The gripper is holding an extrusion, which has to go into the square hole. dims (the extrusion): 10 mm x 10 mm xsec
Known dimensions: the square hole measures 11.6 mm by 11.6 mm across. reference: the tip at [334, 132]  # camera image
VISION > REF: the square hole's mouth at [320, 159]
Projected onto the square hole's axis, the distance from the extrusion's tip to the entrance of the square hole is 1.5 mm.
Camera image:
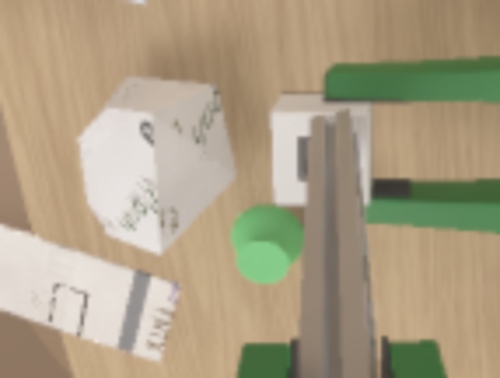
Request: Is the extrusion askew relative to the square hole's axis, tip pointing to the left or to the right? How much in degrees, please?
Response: Left, 6°
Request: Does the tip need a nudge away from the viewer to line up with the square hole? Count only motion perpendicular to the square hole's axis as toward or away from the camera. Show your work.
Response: Tip at [334, 132], square hole at [320, 159]
Gap along the axis ≈ 1.5 mm
Pushed straight in, it lands at [334, 130]
Its miss has a component of 31.4 px toward the viewer
Scale that way ≈ 3.91 px/mm
Offset = 31.4 / 3.91 = 8.0 mm
Answer: Yes
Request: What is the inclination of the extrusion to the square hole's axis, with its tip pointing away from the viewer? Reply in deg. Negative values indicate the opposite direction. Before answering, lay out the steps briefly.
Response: Tip at [334, 132]
50 mm back along its center line: [336, 221]
If it were straight, that would be at [315, 195]
The difference has a component of 19.7 px away from the viewer
At about 4.89 px/mm, that's 19.7 / 4.89 = 4.0 mm
Its back end leans asin(4.0 / 50) = 5° that way, so its tip points toward the viewer
Answer: -5
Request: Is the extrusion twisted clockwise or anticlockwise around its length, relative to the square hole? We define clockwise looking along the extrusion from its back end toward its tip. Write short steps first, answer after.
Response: Across its tip, its midline runs from [314, 136] to [354, 127]
Matched to the square hole, that would run from [314, 132] to [355, 131]
So it's rolled about 12° anticlockwise
Answer: Anticlockwise
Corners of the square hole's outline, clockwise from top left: [296, 136], [343, 136], [344, 181], [297, 181]
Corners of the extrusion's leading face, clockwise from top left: [309, 117], [349, 108], [359, 146], [319, 154]
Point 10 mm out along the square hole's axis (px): [316, 170]
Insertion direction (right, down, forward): [0.06, -0.15, 0.99]
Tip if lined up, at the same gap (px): [320, 160]
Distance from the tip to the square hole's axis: 8.1 mm
